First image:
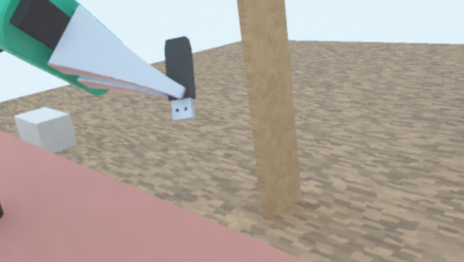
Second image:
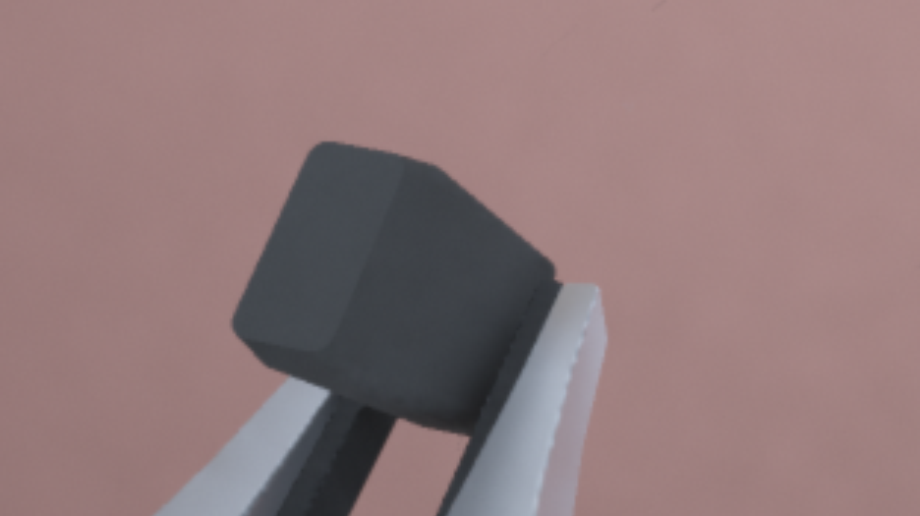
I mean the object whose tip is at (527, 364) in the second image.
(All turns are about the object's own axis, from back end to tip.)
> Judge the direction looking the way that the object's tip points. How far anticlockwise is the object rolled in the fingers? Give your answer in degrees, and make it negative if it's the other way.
-9
